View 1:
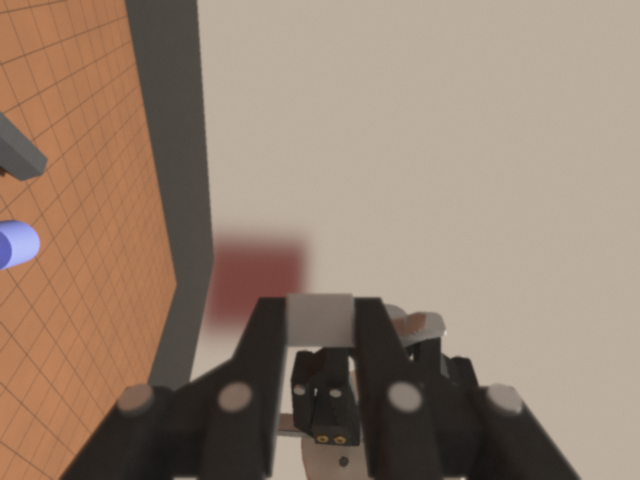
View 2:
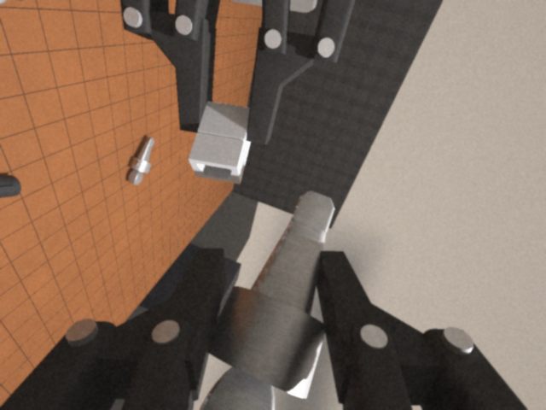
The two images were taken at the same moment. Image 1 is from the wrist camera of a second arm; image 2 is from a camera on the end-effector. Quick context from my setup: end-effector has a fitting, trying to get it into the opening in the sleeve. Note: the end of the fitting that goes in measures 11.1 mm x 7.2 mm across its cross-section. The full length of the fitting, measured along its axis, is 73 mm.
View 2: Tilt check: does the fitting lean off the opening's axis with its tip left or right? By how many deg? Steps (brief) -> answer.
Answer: Tip at (319, 197)
50 mm back along its center line: (256, 364)
If it were straight, that would be at (299, 376)
The difference has a component of 45.6 px left
At about 4.02 px/mm, that's 45.6 / 4.02 = 11.3 mm
Its back end leans asin(11.3 / 50) = 13° that way, so its tip points right
Answer: 13° right
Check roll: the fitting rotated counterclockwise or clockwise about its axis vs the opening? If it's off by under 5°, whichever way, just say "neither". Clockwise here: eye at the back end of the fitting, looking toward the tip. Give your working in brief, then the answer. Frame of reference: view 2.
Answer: Across its tip, its midline runs from (308, 194) to (329, 201)
Matched to the opening, that would run from (308, 193) to (329, 201)
So it's rolled about 2° counterclockwise
Answer: neither
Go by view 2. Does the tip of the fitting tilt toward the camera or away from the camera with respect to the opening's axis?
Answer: away
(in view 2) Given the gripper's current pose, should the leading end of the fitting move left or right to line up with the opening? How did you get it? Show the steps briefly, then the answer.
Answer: Tip at (319, 197), opening at (215, 172)
Gap along the axis ≈ 2.5 mm
Pushed straight in, it lands at (319, 191)
Its miss has a component of 105.7 px right
Scale that way ≈ 3.07 px/mm
Offset = 105.7 / 3.07 = 34.4 mm
Answer: left
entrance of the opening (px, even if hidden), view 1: (319, 324)
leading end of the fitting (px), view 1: (434, 322)
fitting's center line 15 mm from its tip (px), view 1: (410, 327)
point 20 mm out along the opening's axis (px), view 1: (319, 327)
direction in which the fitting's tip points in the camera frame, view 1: [0.22, -0.37, -0.90]
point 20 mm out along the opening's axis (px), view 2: (199, 230)
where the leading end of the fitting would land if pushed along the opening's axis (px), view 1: (437, 321)
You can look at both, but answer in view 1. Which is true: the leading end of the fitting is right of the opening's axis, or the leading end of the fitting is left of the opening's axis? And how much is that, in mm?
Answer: 34.5 mm right
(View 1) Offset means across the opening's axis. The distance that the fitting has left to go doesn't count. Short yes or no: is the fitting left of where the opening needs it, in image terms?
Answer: No
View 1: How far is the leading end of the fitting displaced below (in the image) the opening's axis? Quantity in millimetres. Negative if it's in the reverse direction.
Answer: -0.9
